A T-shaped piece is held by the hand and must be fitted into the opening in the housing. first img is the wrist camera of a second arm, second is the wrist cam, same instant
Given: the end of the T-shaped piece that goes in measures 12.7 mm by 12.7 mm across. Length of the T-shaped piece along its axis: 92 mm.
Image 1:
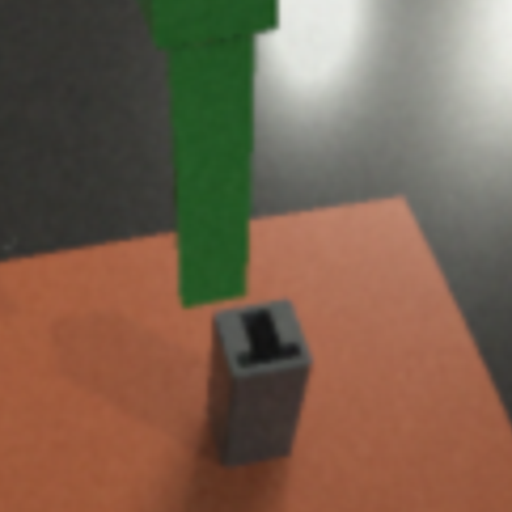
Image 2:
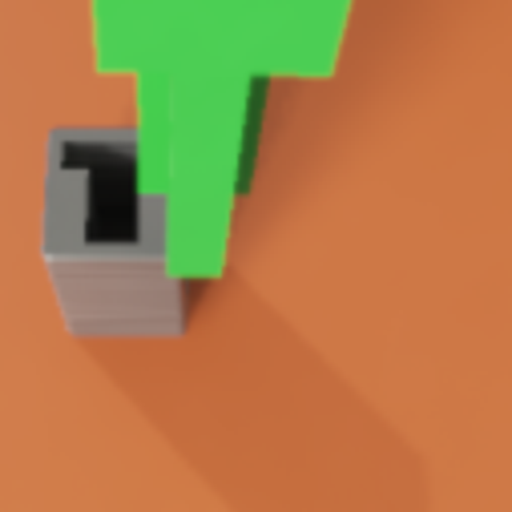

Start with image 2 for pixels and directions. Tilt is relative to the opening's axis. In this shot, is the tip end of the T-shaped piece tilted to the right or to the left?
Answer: It's tilted to the left.
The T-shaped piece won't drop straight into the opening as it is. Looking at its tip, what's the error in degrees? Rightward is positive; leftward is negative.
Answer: -2.3°
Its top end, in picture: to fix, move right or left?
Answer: left
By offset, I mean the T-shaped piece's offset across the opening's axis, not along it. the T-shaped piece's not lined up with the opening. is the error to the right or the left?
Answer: to the right
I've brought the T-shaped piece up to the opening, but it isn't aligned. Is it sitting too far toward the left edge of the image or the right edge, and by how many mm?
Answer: The right edge, 9 mm
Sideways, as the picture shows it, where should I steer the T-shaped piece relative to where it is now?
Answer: Further left
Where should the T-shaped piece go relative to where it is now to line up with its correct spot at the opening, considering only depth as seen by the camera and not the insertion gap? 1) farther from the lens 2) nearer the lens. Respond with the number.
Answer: 1
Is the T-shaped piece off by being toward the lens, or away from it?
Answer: Toward the lens, 9 mm.
